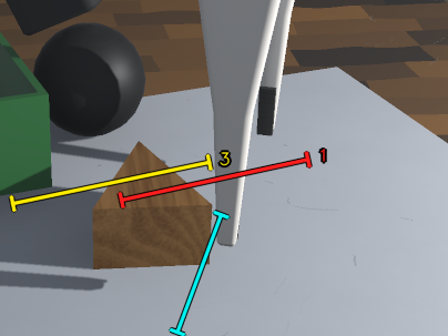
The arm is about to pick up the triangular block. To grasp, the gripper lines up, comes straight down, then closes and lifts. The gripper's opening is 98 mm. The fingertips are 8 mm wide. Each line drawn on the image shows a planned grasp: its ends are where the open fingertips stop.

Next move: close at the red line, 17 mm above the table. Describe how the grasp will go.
A finger hits the triangular block on the way in.
